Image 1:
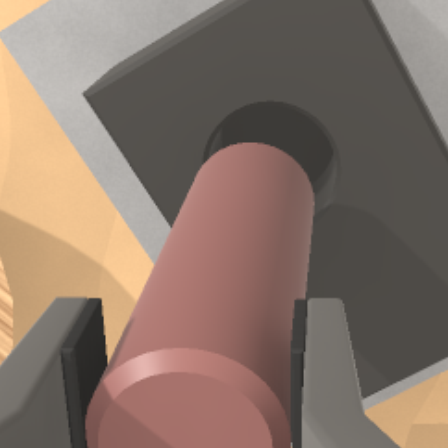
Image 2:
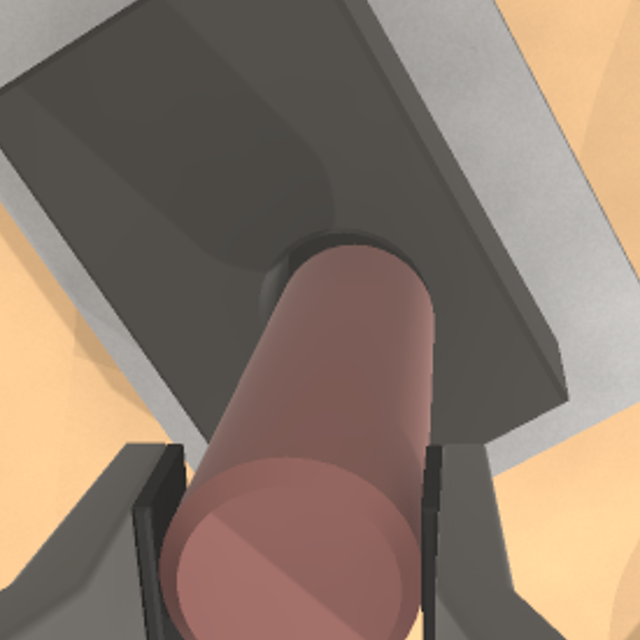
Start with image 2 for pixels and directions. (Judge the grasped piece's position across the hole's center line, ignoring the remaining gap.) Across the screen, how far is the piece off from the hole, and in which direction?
2.1 mm to the right
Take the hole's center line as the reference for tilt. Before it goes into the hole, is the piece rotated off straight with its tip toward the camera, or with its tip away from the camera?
It's rotated with its tip away from the camera.
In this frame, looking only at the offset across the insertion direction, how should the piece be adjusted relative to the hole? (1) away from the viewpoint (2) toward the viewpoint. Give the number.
1
